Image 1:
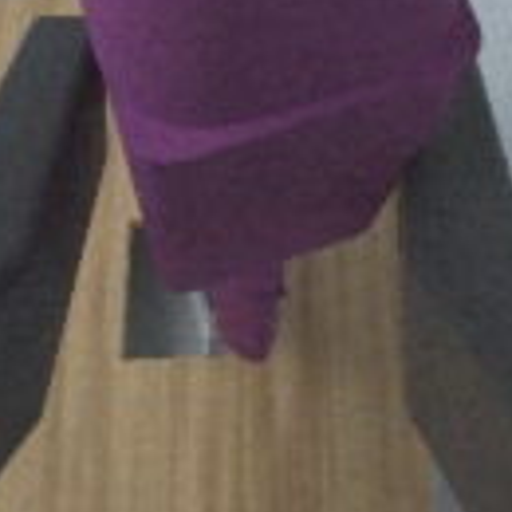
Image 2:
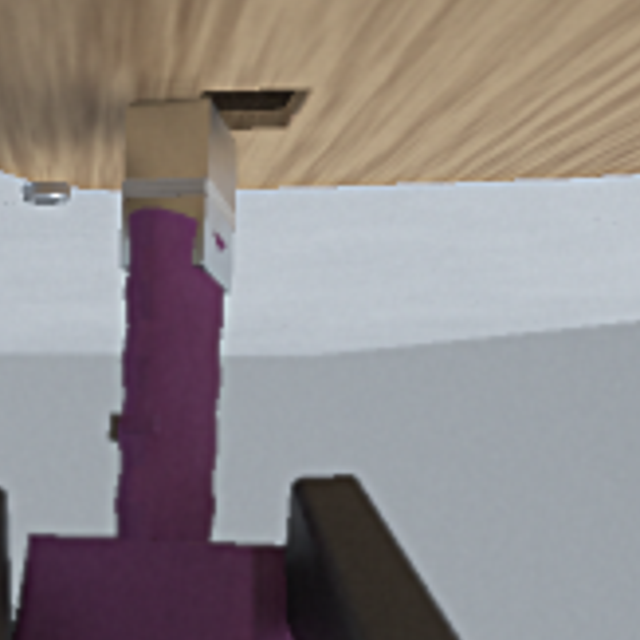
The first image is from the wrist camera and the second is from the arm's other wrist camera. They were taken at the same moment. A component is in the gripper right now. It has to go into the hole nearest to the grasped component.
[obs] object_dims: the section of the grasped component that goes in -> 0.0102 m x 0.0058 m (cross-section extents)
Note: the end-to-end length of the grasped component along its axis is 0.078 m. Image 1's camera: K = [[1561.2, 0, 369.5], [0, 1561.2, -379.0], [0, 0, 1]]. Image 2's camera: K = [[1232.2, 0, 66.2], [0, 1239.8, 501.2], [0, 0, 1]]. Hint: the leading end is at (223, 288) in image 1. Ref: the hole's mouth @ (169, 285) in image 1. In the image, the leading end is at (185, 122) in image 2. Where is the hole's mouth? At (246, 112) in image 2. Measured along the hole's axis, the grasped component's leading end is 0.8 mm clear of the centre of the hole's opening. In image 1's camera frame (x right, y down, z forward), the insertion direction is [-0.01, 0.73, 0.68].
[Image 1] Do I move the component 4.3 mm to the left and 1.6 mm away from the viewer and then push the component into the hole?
Not yet. Swing the component's tail end 4° to the left and 5° away from the viewer, pivoting on its leading end. Turn it 17° clockwise, as seen from its tail end. Then make that move, and slide it straight in.
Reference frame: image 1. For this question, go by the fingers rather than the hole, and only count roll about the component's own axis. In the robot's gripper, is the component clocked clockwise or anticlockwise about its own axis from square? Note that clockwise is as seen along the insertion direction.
anticlockwise
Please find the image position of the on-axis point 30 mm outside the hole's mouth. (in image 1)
(138, 99)
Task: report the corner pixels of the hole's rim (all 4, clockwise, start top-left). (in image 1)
(129, 220), (214, 216), (212, 354), (122, 359)
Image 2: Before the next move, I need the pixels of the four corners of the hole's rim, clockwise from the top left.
(204, 92), (311, 88), (284, 130), (189, 133)
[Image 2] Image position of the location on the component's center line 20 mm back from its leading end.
(172, 402)
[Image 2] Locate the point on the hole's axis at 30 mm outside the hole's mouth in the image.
(255, 528)
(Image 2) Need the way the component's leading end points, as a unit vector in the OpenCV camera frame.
[0.05, -1.00, 0.02]
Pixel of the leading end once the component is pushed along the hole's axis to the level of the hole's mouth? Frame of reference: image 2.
(184, 111)
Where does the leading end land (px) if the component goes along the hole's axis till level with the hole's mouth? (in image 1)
(224, 292)
